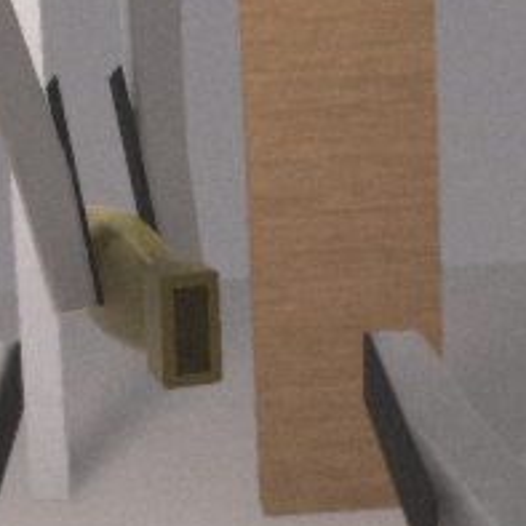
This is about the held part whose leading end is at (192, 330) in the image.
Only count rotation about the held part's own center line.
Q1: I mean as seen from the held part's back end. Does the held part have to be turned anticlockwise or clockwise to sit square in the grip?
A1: Clockwise
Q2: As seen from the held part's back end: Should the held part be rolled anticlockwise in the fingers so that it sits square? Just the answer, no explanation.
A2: No
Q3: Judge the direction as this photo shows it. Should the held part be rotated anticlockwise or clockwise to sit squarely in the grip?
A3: Anticlockwise
